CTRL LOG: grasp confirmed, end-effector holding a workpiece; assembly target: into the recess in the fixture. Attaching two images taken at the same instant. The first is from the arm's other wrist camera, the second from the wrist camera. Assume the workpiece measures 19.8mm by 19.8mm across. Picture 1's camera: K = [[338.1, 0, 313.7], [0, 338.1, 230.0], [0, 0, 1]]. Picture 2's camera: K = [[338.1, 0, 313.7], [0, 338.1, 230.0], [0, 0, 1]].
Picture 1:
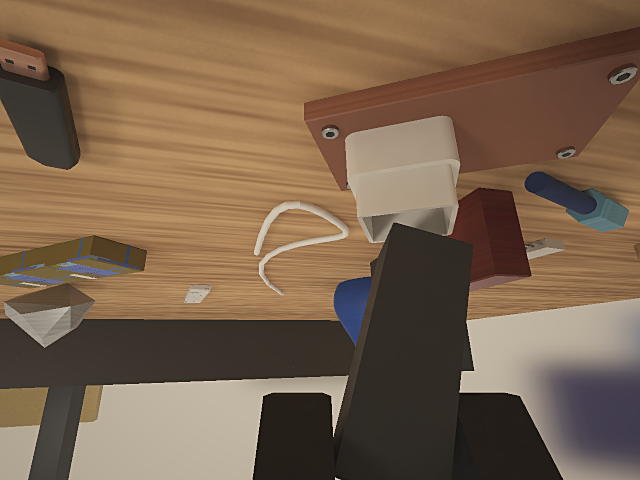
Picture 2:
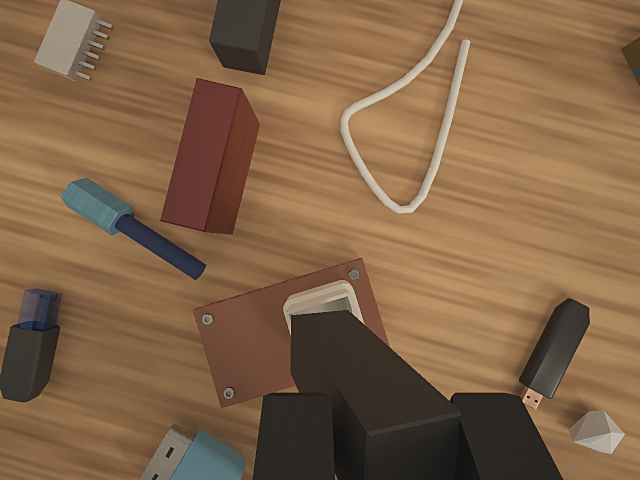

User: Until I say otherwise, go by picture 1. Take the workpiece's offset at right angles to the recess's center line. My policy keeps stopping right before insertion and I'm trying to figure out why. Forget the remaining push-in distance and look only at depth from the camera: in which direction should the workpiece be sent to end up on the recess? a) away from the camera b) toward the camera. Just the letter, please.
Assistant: b

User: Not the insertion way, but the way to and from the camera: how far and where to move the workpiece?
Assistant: 1 mm closer to the camera

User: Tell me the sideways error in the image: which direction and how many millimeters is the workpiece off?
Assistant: Right, 3 mm

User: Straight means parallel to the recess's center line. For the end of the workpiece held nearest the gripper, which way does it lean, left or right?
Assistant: left

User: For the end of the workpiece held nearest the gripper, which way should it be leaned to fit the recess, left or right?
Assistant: right

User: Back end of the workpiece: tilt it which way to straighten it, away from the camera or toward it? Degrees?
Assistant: Away from the camera, 15°

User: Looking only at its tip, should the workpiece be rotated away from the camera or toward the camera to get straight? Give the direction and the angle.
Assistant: Toward the camera, 15°

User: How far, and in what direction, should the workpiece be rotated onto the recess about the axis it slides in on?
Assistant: 17 degrees counterclockwise

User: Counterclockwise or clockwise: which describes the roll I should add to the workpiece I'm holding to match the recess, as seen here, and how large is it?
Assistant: Counterclockwise, 17°.

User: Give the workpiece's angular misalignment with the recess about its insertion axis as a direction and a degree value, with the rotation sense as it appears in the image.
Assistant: clockwise 17 deg
